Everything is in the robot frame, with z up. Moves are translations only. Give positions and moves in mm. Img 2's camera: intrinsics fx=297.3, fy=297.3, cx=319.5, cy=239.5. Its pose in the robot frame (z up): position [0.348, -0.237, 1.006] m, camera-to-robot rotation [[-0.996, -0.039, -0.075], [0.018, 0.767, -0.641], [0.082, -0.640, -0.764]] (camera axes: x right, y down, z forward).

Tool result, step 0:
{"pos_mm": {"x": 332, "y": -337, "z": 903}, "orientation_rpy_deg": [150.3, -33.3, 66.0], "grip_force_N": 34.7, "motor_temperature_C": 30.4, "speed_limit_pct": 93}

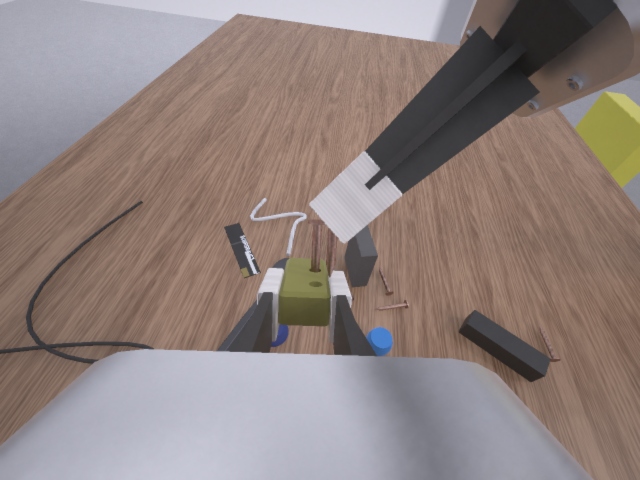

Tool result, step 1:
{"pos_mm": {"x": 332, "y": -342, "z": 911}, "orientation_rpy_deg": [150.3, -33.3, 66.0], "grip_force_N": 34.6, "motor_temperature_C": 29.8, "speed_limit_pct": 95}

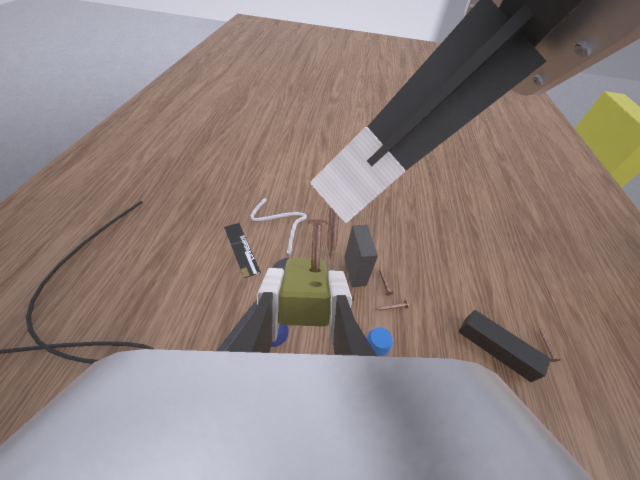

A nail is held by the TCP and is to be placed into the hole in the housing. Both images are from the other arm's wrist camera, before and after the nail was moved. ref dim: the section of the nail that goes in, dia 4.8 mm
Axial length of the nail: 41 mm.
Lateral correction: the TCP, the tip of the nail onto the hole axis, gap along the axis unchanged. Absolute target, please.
{"x": 339, "y": -337, "z": 915}
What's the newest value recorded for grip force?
34.6 N
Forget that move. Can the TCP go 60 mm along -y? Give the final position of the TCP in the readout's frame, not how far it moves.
{"x": 332, "y": -402, "z": 911}
